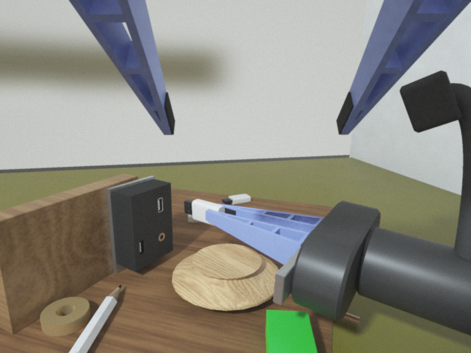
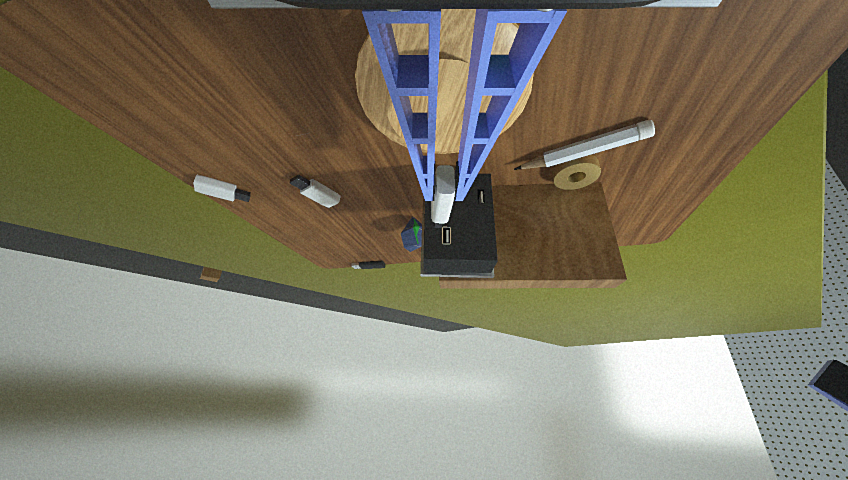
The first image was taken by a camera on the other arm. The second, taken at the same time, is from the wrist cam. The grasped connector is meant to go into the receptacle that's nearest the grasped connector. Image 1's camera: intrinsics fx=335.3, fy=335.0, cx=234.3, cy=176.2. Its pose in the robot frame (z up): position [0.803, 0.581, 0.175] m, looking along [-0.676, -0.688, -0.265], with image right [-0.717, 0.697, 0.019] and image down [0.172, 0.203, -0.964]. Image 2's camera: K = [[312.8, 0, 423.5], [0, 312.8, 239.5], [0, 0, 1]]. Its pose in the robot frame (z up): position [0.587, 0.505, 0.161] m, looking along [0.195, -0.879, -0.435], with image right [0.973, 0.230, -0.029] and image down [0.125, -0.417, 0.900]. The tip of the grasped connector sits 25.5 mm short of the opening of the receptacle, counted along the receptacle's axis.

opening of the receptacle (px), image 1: (160, 205)
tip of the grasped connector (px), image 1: (185, 206)
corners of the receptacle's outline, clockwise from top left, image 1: (158, 199), (162, 198), (162, 210), (158, 211)
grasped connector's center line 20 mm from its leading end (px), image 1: (202, 211)
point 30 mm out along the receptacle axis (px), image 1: (184, 211)
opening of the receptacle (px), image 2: (446, 235)
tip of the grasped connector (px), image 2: (437, 219)
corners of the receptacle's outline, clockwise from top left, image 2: (442, 227), (449, 227), (450, 243), (442, 243)
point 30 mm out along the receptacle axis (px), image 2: (449, 213)
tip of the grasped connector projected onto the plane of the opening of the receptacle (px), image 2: (436, 237)
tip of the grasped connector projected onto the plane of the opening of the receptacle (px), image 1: (165, 201)
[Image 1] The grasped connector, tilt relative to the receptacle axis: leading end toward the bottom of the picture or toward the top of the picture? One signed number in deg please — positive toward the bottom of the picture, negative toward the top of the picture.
-1
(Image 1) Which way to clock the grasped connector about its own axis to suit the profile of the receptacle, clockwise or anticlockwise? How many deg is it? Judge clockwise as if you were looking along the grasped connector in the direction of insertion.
clockwise, 2 degrees
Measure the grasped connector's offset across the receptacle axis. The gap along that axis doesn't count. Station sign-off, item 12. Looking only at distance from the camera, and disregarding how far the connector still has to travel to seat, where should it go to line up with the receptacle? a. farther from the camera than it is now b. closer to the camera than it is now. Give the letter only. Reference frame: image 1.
b
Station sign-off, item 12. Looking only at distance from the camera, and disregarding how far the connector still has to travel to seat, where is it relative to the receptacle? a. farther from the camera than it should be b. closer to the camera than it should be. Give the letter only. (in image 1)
a
